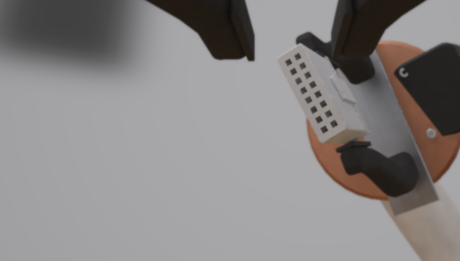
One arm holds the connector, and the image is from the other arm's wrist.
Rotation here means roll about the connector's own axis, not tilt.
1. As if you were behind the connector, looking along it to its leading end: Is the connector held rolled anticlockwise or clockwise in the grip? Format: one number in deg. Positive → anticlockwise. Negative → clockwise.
-7

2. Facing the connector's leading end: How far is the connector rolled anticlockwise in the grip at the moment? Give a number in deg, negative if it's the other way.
7

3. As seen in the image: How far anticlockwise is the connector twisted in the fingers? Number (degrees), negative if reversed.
7
